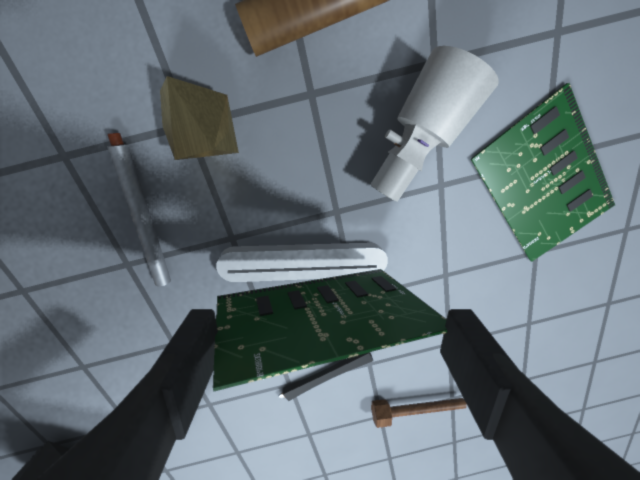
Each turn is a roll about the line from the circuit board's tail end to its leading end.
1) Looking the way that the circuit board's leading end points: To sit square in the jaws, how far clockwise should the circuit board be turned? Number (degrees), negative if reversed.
2

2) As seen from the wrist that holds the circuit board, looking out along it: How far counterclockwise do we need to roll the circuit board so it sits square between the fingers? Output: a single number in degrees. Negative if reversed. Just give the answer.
-2

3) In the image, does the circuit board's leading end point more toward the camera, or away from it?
away

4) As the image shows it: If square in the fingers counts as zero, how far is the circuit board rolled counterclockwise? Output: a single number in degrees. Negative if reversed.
2
